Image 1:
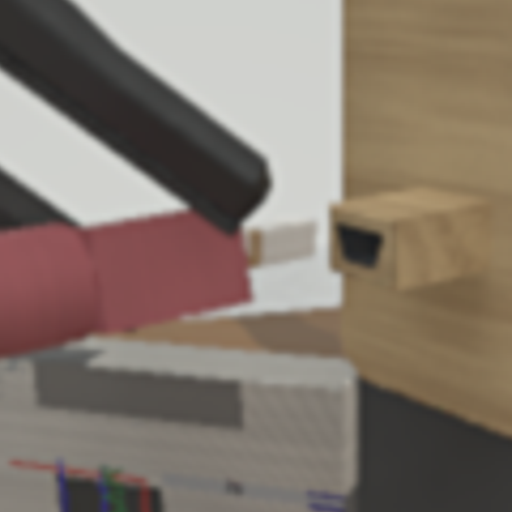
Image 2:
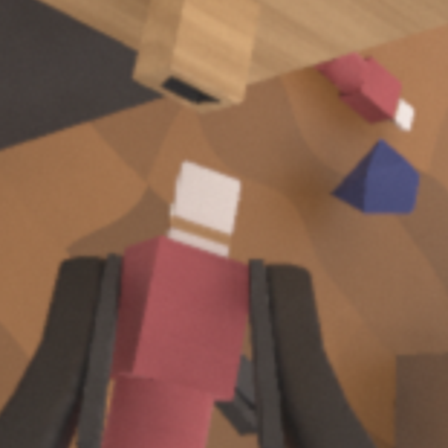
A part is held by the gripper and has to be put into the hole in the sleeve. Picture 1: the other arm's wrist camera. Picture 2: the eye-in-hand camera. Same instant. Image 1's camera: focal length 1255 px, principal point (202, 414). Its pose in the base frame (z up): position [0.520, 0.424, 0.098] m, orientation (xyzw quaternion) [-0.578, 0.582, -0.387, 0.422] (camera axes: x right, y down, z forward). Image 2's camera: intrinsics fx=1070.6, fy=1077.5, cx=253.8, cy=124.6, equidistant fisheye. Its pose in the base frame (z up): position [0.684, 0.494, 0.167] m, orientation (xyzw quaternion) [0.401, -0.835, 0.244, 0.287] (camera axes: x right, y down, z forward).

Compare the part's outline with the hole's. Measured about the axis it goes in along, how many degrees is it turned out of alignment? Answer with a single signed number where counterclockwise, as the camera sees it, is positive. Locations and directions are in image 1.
+11 degrees

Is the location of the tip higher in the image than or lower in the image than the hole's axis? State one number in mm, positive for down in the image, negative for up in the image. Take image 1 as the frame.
-2

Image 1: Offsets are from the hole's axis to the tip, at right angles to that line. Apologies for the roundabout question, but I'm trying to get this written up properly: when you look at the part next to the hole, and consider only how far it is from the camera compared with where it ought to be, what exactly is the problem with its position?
It's too close to the camera
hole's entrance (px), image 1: (359, 246)
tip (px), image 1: (297, 238)
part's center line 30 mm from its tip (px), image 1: (28, 290)
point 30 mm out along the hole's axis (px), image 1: (116, 294)
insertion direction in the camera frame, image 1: [0.84, -0.22, 0.49]
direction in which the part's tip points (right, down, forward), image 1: [0.85, -0.23, 0.48]
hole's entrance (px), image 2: (187, 92)
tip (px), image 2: (206, 174)
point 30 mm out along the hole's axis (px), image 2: (141, 330)
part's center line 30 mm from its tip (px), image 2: (157, 423)
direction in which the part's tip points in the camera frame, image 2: [0.17, -0.91, 0.37]
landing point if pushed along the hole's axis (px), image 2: (220, 96)
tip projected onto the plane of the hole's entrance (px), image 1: (376, 223)
